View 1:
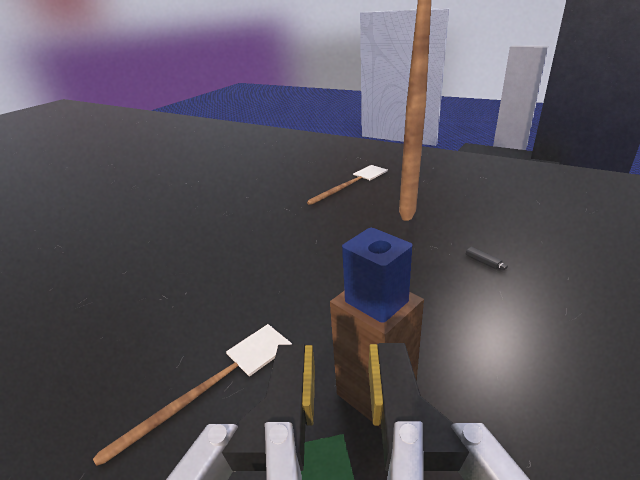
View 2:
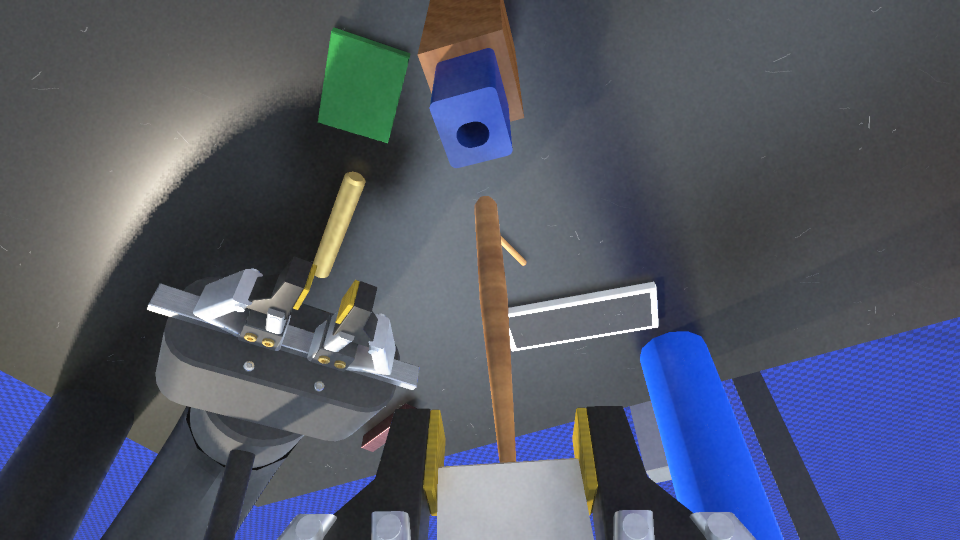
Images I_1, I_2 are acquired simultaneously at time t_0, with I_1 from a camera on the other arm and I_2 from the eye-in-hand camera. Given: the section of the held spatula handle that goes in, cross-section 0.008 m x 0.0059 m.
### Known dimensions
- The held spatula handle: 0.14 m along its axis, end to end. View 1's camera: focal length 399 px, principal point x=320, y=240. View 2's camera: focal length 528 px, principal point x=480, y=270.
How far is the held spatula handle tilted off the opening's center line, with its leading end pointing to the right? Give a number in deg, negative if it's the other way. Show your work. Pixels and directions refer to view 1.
Leading end at x=406, y=218
50 mm back along its center line: x=416, y=103
If it were straight, that would be at x=412, y=104
The difference has a component of 3.4 px to the right
At about 2.67 px/mm, that's 3.4 / 2.67 = 1.3 mm
Its tail end leans asin(1.3 / 50) = 1° that way, so its leading end points to the left
=> -1

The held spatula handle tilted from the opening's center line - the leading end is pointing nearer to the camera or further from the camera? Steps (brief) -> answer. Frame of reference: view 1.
If it were straight, the held spatula handle would be seen about 60° from end-on
It's seen about 62° from end-on
Its tail end leans 62 - 60 = 2° further from the camera, so its leading end points nearer to the camera
=> Nearer

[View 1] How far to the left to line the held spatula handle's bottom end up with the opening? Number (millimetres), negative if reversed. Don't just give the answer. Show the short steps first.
Leading end at x=406, y=218, opening at x=379, y=247
Gap along the axis ≈ 21.4 mm
Pushed straight in, it lands at x=404, y=257
Its miss has a component of 25.4 px to the right
Scale that way ≈ 2.08 px/mm
Offset = 25.4 / 2.08 = 12.2 mm
=> 12.2

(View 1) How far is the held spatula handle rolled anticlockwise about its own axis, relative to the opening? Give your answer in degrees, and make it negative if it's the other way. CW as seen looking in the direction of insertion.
-13

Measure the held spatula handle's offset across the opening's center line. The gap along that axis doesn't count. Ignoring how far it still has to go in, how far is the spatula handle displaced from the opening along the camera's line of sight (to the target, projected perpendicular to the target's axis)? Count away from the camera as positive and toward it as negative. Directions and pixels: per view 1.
-8.2 mm

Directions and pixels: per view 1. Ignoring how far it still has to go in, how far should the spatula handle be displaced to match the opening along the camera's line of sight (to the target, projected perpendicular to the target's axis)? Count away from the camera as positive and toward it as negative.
+8.2 mm
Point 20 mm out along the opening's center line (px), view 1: x=380, y=211
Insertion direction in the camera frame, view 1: [0.07, 0.84, 0.54]
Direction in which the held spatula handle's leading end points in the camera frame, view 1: [0.04, 0.86, 0.51]
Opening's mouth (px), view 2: x=472, y=134
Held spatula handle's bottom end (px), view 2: x=485, y=200
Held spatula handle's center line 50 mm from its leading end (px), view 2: x=493, y=300
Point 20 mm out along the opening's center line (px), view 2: x=472, y=163
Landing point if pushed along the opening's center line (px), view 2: x=484, y=168

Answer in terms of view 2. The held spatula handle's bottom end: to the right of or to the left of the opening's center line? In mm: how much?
Right, 4.4 mm

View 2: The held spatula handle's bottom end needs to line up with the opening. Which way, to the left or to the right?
Left
